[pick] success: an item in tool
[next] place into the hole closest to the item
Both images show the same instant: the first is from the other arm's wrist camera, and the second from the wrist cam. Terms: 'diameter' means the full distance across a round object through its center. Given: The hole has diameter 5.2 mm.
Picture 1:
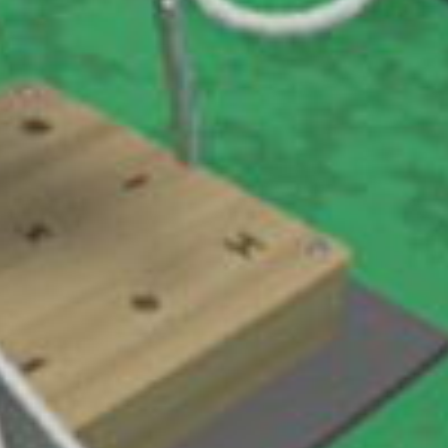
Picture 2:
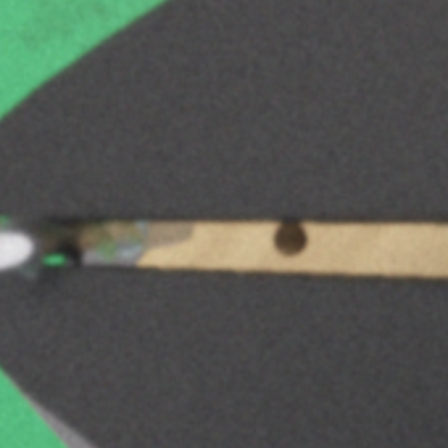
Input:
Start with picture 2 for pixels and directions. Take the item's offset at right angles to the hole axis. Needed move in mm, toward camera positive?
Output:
4.5 mm

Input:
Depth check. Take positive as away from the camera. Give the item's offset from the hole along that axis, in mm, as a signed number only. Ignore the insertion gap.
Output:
+4.5

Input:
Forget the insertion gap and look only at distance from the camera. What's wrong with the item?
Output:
Too far from the camera.

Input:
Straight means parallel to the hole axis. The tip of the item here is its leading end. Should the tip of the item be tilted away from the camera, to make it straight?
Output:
No

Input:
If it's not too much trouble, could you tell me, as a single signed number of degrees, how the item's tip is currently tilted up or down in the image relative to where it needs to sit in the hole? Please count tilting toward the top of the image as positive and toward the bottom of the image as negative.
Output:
+2°

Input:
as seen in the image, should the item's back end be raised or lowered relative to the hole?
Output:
it should be raised.
